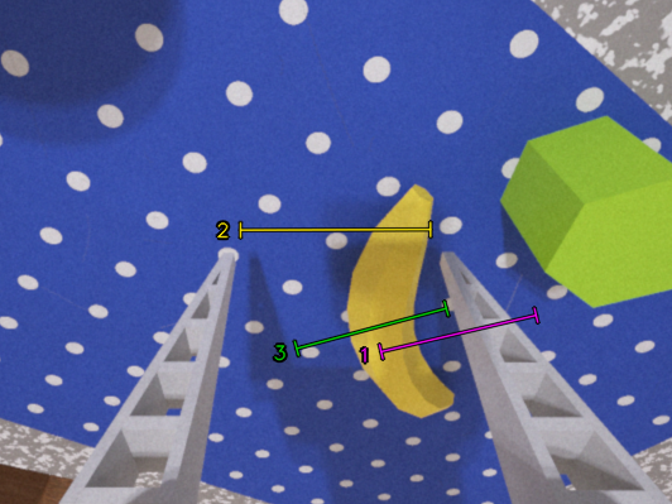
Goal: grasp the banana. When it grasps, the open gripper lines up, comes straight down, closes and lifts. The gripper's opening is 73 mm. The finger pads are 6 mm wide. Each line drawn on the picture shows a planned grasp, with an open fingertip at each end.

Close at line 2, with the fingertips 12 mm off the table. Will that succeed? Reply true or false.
false
